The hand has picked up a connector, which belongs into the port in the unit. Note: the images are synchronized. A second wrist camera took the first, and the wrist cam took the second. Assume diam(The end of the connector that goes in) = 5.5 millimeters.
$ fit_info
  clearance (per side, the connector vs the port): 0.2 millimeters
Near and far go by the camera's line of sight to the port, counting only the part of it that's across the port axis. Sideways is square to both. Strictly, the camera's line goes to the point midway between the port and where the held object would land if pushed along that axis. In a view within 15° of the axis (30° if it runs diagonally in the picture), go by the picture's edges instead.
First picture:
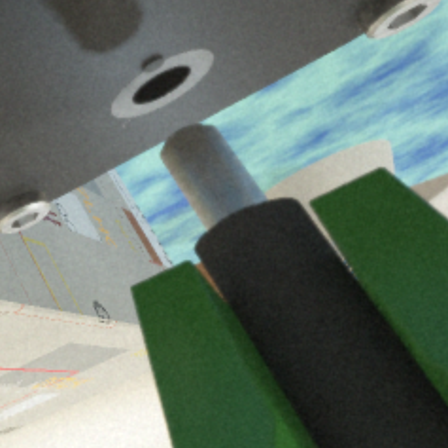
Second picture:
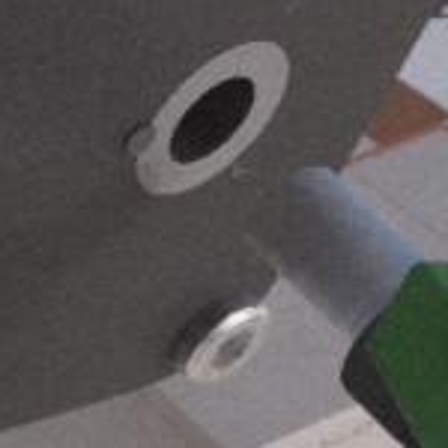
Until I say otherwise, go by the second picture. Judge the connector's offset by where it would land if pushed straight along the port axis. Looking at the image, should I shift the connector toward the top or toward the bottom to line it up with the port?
Shift it toward the top of the image.
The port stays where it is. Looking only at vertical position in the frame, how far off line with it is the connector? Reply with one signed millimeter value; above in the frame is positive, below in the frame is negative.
-1.1 mm
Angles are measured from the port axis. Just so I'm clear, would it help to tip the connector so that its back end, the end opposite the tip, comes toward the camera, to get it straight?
No
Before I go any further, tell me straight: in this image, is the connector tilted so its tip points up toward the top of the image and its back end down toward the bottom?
Yes
